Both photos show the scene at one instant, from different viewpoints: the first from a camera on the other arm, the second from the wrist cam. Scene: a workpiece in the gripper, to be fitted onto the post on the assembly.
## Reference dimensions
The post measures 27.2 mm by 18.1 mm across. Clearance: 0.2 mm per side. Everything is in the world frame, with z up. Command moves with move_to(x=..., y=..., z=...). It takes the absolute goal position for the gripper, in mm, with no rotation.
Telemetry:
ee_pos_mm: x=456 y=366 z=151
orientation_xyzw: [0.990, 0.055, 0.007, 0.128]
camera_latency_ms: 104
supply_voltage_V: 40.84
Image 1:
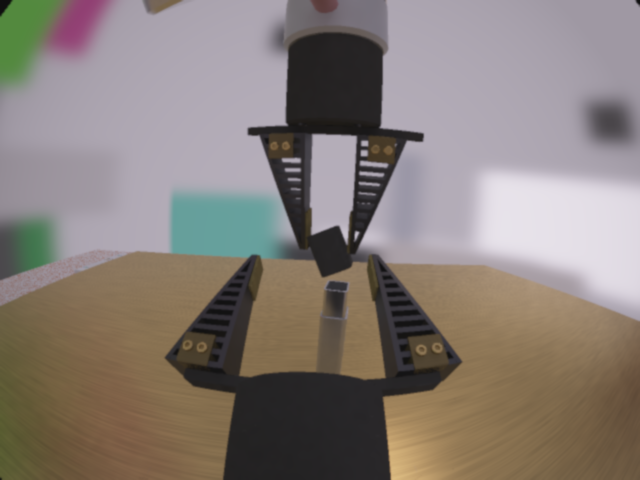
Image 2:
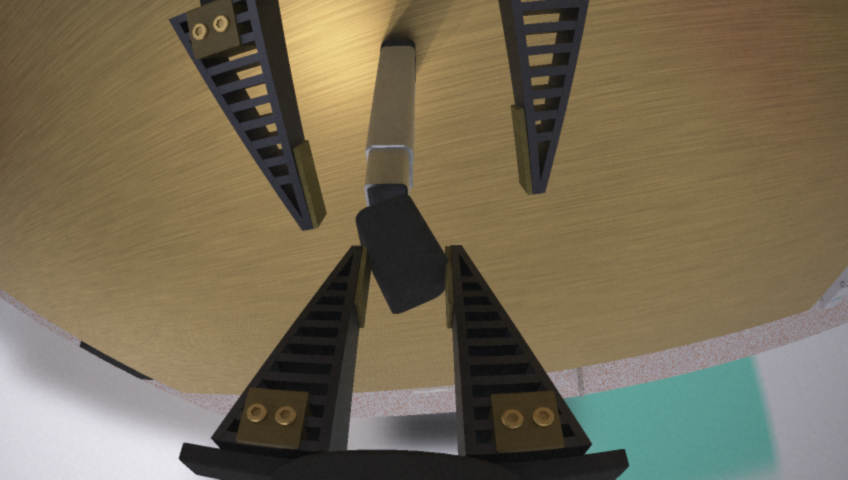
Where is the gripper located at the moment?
x=456 y=366 z=151
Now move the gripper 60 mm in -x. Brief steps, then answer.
Now at x=456 y=366 z=151
Move by x=-60 y=0 z=0
x: 456 - 60 = 396
y: 366 + 0 = 366
z: 151 + 0 = 151
Final answer: move_to(x=396, y=366, z=151)
